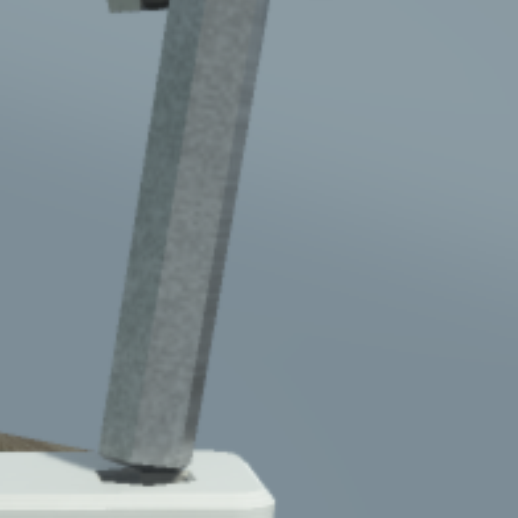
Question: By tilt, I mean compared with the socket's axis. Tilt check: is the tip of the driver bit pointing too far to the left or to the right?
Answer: left

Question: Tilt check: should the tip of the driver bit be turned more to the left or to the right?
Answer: right

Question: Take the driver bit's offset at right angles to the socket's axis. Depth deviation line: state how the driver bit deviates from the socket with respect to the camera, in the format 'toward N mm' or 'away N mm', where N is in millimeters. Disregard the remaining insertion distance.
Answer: away 2.2 mm
